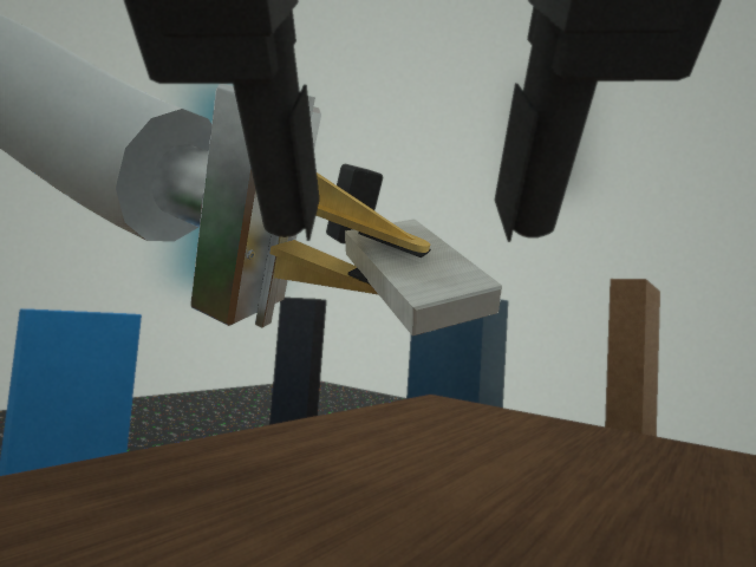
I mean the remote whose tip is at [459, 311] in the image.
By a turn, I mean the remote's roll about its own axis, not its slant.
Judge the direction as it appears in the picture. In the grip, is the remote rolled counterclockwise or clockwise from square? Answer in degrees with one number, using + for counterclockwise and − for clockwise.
17.5
